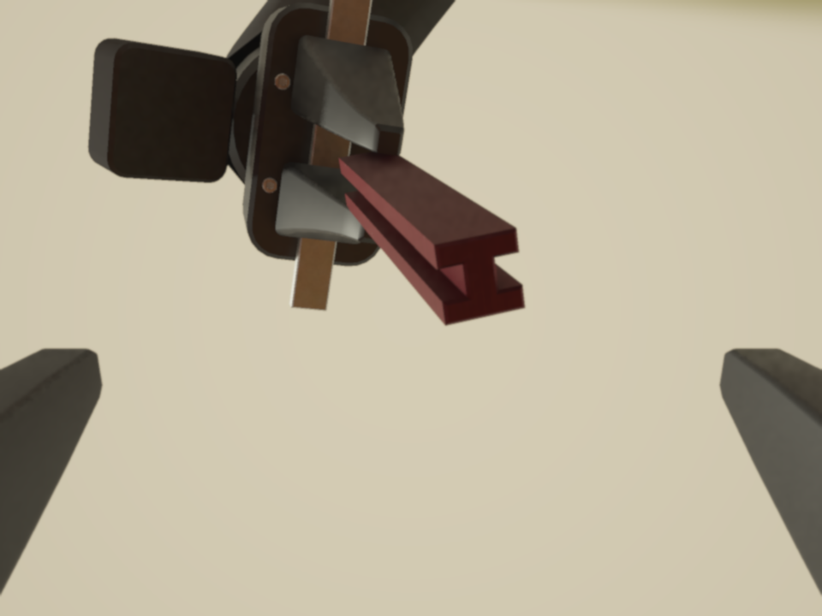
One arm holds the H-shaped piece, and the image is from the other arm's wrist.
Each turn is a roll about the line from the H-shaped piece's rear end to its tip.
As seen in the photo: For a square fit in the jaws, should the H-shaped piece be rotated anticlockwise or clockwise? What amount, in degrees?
18° clockwise
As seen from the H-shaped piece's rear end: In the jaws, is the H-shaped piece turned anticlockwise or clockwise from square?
clockwise
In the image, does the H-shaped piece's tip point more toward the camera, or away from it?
toward
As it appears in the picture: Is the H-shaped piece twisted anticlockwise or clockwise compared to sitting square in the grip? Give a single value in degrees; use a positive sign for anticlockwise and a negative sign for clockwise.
+18
